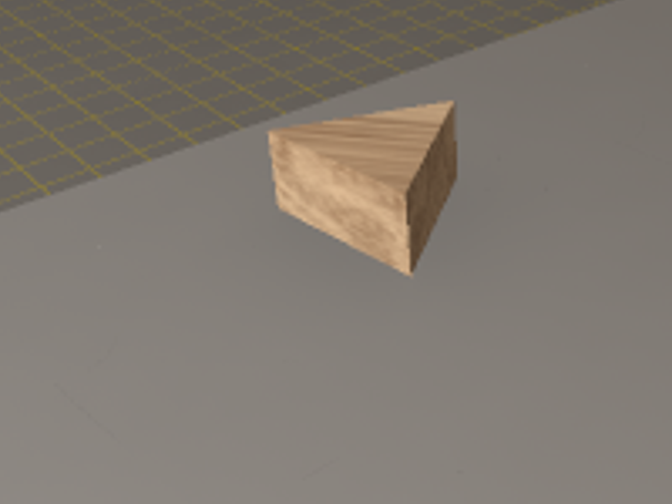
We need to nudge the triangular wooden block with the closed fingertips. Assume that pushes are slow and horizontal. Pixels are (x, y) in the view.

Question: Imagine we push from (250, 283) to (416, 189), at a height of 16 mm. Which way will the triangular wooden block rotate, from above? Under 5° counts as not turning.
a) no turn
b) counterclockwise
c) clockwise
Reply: b
